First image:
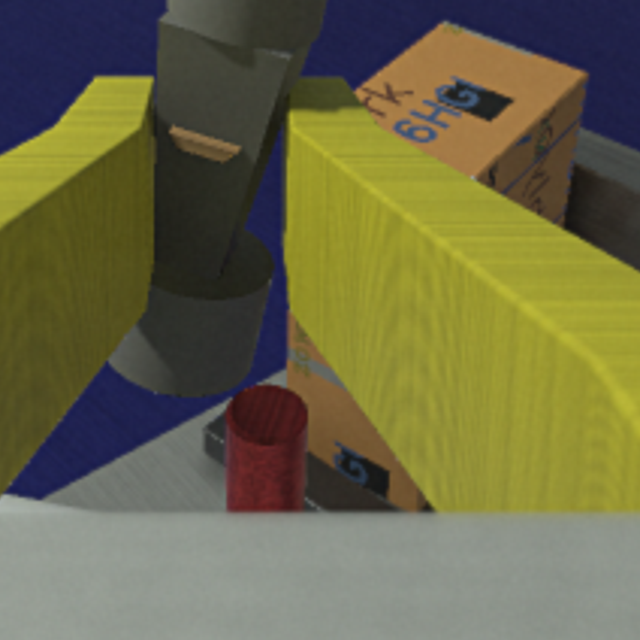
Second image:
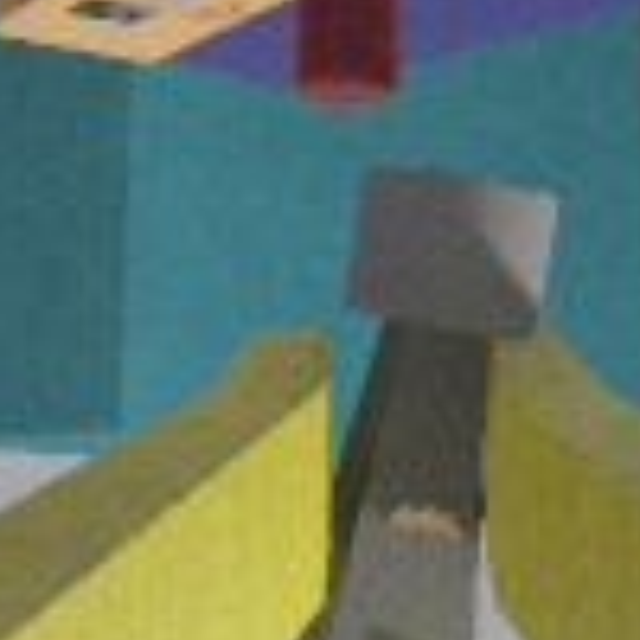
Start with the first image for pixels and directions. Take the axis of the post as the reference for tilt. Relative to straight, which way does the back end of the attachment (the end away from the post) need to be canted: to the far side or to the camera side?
Camera side

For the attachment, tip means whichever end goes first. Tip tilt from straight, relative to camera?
7° toward the camera.

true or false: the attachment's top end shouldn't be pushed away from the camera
true

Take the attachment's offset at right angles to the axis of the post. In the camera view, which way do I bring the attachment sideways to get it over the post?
To the right

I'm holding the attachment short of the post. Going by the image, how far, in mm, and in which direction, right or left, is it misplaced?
10.5 mm, left

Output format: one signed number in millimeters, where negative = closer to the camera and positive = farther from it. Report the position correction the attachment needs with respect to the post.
-2.2

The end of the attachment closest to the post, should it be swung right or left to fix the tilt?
It should be swung right.

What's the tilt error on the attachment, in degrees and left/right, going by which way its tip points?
11° left
